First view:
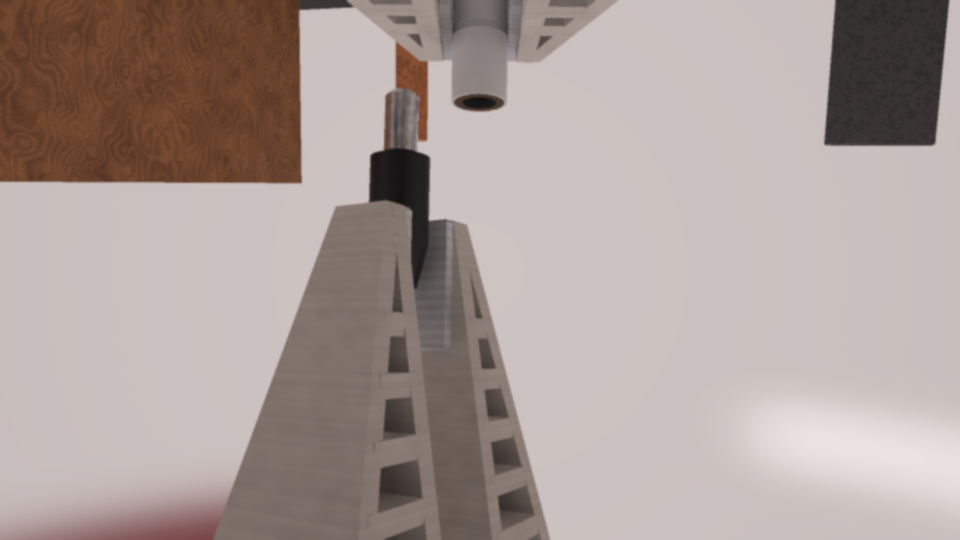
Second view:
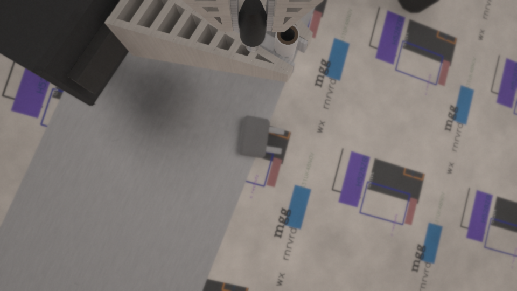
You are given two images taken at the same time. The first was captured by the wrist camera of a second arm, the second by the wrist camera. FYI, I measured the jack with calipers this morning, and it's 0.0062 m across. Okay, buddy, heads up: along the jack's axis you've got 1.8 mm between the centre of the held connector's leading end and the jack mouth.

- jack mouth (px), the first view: (479, 102)
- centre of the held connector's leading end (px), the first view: (402, 92)
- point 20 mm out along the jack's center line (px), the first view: (477, 213)
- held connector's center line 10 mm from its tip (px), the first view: (400, 151)
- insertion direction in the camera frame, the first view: [0.01, -0.99, 0.11]
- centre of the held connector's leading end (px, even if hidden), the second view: (252, 46)
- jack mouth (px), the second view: (287, 34)
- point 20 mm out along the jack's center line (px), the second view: (292, 10)
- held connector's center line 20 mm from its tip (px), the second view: (252, 23)
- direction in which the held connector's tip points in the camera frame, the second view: [-0.01, 0.15, 0.99]
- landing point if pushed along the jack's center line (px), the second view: (252, 48)
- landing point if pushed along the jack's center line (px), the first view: (402, 81)
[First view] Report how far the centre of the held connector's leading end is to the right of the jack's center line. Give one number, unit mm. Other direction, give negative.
-13.2
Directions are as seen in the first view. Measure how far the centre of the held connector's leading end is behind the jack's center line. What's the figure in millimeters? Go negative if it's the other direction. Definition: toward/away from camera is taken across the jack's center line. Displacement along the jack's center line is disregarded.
-8.8
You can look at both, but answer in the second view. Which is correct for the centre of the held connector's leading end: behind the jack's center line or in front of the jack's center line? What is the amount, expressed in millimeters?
7.7 mm in front
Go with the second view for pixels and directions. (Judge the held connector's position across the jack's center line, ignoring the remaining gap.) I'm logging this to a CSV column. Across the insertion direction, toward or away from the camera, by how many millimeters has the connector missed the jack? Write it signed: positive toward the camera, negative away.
7.7
